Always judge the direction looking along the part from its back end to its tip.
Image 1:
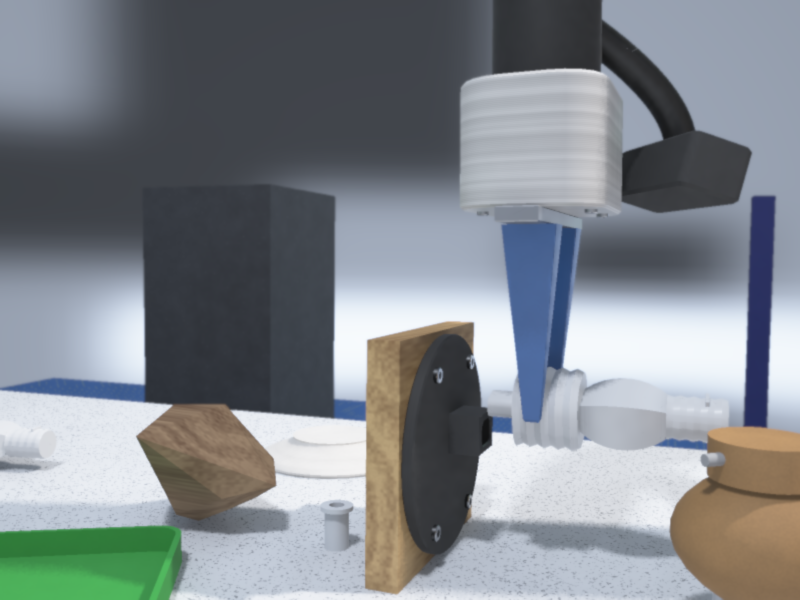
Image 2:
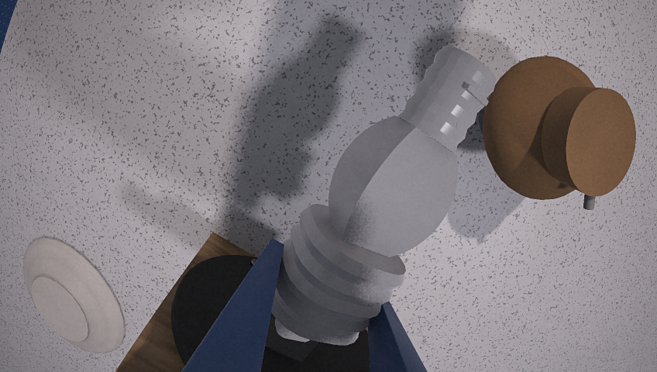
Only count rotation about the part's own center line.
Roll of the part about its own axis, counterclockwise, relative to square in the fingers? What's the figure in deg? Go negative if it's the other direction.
18
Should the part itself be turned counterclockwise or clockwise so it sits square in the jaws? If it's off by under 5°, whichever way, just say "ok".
clockwise
